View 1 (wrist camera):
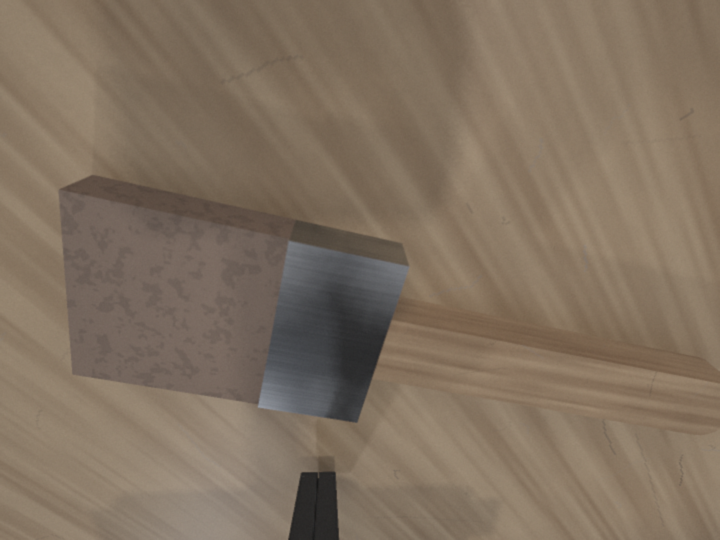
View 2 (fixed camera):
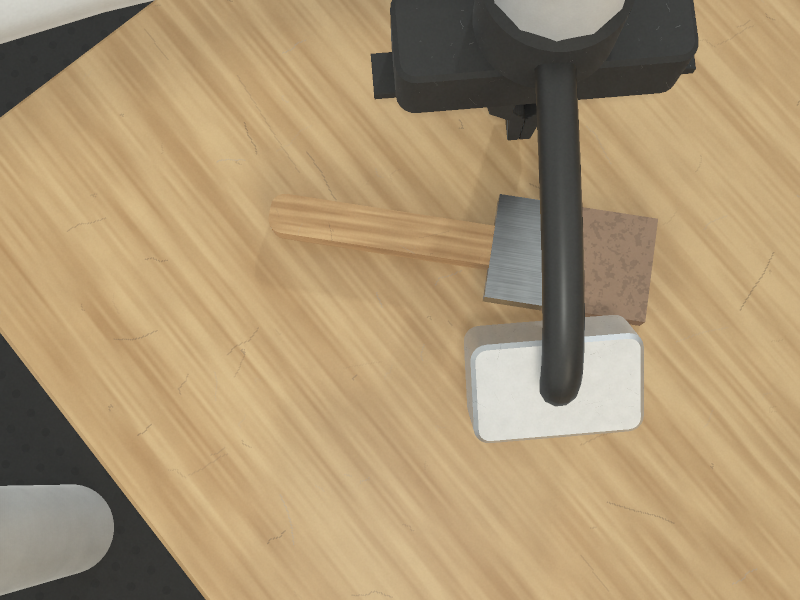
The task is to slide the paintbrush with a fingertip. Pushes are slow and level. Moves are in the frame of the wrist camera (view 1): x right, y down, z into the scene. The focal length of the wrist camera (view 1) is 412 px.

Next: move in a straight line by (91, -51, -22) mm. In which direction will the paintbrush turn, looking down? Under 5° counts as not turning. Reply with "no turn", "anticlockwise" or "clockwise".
anticlockwise
